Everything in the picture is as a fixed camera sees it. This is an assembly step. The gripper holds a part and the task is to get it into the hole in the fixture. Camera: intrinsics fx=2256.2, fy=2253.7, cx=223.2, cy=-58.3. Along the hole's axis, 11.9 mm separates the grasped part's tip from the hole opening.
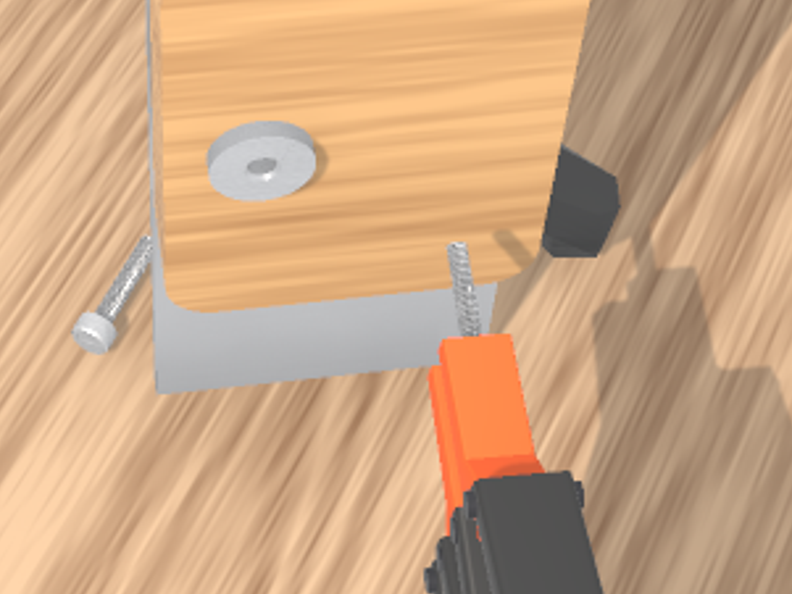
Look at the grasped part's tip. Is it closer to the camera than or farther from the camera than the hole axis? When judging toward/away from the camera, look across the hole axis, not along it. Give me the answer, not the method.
Farther
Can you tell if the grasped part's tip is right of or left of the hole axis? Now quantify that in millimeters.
Right, 32.1 mm
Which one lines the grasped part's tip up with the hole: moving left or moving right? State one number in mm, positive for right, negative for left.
-32.1
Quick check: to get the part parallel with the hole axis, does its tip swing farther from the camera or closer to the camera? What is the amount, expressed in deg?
Farther, 11°
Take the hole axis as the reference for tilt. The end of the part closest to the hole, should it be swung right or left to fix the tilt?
It should be swung left.
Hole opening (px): (262, 169)
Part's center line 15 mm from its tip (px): (469, 321)
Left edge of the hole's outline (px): (248, 172)
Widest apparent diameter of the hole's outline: 29 px
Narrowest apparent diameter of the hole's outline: 17 px
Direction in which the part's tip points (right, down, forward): [-0.11, -0.86, 0.50]
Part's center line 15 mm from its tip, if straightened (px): (472, 314)
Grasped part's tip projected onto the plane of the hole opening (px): (444, 193)
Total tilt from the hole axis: 12°
